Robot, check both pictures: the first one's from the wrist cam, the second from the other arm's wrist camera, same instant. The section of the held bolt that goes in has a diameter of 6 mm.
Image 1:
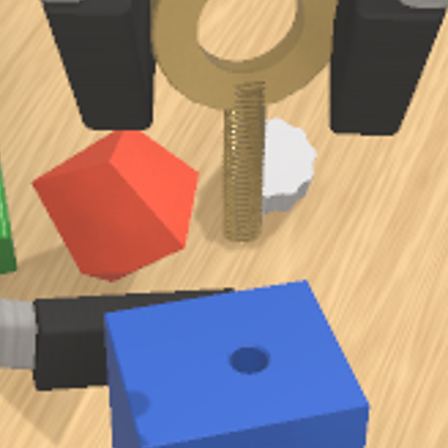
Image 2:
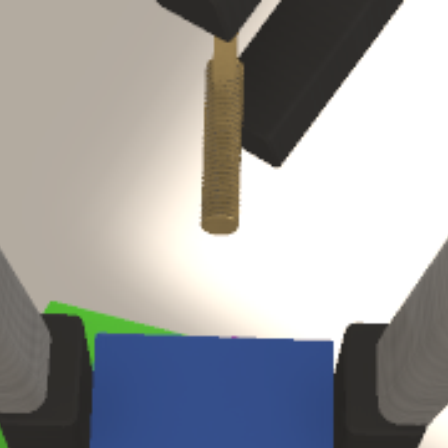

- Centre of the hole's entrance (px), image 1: [248, 358]
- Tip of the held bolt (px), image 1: [241, 232]
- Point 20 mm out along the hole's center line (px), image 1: [251, 262]
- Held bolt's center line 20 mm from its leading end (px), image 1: [244, 119]
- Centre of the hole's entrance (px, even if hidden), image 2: [220, 390]
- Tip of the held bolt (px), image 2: [219, 226]
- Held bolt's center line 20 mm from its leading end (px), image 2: [223, 107]
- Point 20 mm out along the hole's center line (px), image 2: [223, 265]
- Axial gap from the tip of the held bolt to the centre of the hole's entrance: 25 mm
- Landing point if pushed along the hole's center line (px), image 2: [215, 387]
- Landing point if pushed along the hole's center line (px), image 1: [238, 356]

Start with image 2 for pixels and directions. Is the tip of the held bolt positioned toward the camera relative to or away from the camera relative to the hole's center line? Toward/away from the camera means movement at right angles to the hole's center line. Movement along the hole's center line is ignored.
Toward

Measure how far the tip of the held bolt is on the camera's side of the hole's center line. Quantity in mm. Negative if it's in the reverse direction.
1
